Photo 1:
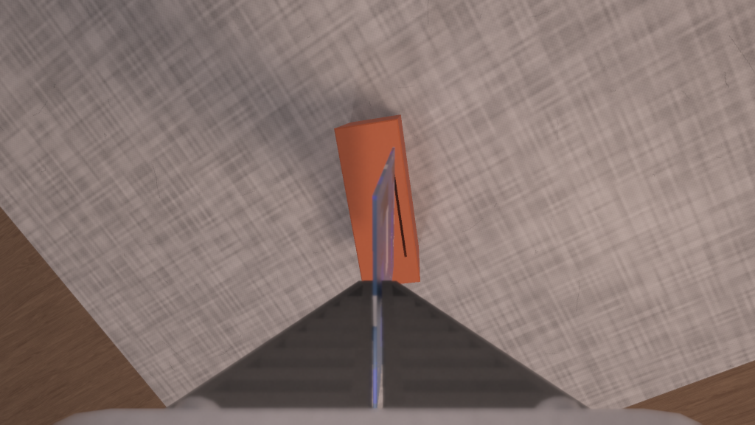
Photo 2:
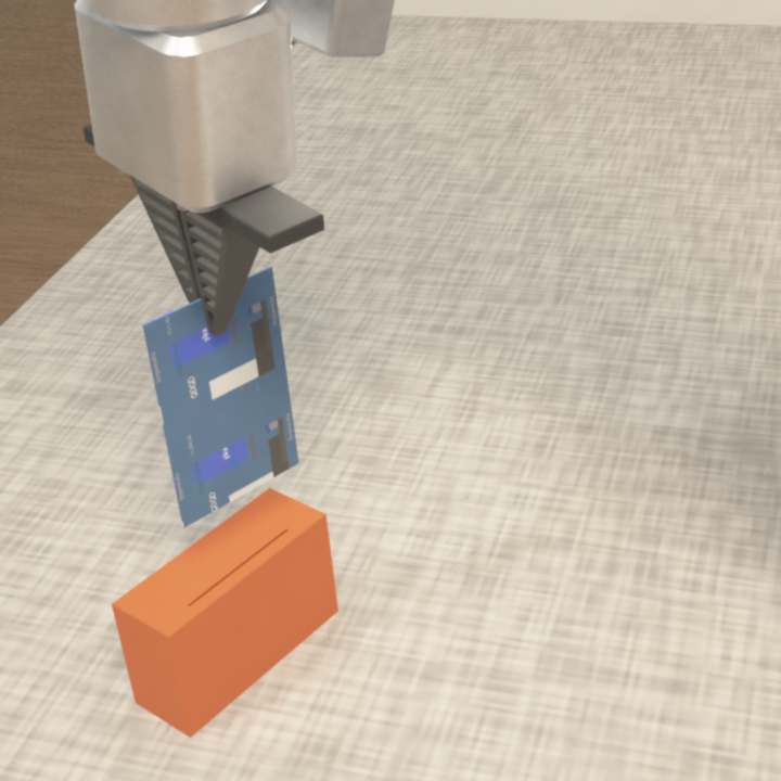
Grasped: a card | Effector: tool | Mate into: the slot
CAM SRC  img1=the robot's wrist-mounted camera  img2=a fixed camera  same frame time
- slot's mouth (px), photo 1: (398, 207)
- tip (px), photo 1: (393, 209)
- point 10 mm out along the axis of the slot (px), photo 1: (397, 213)
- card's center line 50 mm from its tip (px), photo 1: (385, 253)
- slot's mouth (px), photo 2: (239, 566)
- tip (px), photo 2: (242, 494)
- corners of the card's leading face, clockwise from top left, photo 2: (185, 525), (294, 464), (296, 465), (187, 526)
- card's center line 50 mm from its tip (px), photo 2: (223, 383)
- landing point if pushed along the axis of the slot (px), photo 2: (252, 555)
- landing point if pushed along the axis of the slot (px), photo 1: (396, 193)
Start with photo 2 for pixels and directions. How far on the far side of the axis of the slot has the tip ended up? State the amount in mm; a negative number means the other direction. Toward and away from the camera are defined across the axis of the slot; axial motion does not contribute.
+5
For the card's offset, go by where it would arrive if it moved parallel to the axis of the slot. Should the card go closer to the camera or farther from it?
Closer
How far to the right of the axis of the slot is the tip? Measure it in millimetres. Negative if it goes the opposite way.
+6
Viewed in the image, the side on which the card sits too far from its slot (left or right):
Right
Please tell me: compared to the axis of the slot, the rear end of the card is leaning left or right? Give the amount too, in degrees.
0.0°
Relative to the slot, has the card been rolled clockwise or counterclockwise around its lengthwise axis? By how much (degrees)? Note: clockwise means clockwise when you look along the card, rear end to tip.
clockwise, 8.9°
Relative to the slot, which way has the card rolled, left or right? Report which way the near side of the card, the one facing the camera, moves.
left
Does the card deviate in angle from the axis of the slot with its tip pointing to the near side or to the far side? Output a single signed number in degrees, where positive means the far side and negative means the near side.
0.0
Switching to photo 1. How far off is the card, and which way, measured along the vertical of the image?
7 mm toward the top
